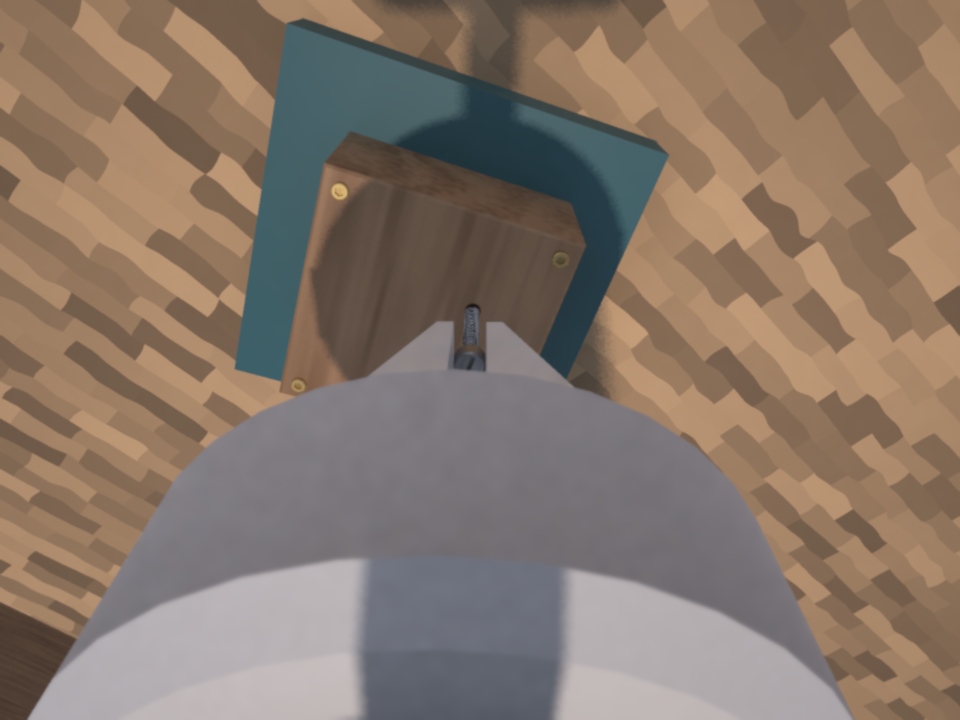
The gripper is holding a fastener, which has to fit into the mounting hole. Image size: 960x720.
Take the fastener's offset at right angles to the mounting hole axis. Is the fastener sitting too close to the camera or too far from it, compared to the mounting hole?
Too close
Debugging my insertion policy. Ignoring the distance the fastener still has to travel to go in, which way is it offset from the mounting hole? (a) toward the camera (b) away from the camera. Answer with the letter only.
a
